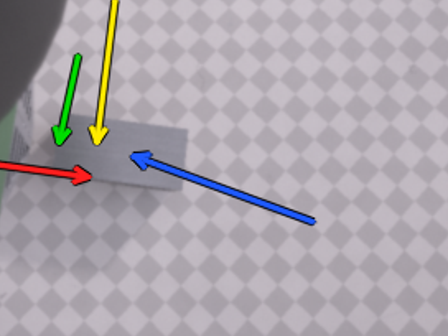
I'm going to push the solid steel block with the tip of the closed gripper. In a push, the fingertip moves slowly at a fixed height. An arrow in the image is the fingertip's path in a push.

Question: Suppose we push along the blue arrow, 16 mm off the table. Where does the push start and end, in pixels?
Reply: From (312, 221) to (134, 156)

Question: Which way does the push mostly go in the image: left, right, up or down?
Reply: left

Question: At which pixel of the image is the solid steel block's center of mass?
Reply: (118, 153)

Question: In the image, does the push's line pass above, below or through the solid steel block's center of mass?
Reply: Through it

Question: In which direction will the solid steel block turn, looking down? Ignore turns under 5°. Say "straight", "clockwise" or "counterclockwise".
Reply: straight
